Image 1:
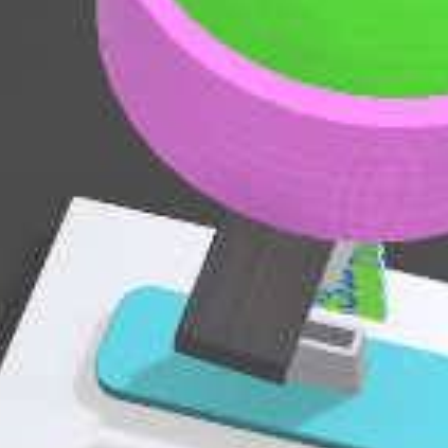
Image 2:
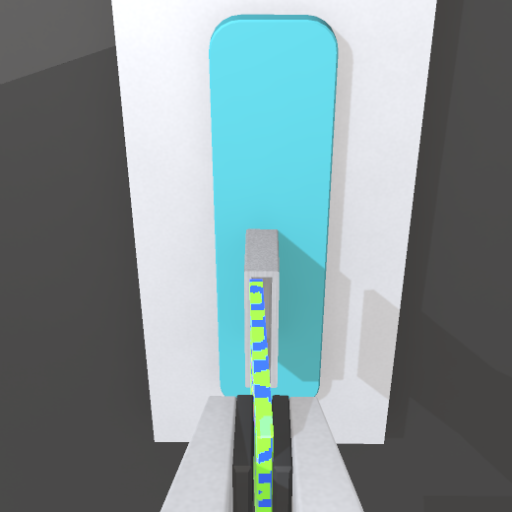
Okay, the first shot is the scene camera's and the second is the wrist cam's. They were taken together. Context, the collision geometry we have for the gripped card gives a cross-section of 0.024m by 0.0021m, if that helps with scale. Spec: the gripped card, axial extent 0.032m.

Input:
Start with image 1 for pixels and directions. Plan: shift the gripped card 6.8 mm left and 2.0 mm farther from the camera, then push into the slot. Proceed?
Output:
Not yet. Swing the gripped card's rear end 3° farther from the camera, pivoting on its leading end. Then make that move, and push it straight in.
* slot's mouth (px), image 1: (283, 323)
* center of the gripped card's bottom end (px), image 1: (320, 302)
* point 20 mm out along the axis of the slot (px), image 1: (275, 262)
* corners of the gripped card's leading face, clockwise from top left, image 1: (256, 281), (388, 313), (385, 323), (252, 291)
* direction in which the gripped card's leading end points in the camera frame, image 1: [-0.01, 0.51, 0.86]
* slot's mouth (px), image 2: (261, 332)
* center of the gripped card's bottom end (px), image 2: (256, 335)
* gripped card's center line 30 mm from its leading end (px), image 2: (264, 489)
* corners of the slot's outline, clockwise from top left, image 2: (251, 277), (272, 277), (270, 382), (251, 382)
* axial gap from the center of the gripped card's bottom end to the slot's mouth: 8.8 mm
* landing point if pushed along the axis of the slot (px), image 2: (256, 302)
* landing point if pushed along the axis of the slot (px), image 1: (323, 328)

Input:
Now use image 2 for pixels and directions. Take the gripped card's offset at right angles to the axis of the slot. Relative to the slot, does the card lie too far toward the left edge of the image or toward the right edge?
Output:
It lies too far toward the left edge.

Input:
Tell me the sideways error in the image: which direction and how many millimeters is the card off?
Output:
Left, 1.0 mm
